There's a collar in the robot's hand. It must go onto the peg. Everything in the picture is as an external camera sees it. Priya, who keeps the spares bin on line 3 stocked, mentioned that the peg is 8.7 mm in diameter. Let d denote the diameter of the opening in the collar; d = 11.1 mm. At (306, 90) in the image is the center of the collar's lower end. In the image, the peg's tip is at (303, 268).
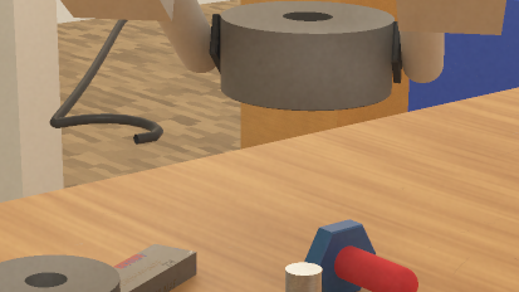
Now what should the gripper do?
It's lined up and straight, so push it straight on.
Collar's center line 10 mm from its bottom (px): (307, 46)
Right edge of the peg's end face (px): (322, 269)
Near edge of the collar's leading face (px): (305, 111)
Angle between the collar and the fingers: 61 degrees
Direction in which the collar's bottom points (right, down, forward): [-0.02, 0.94, 0.34]
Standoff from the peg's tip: 43.0 mm
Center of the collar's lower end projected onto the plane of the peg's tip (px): (302, 268)
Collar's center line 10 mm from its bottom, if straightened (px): (307, 46)
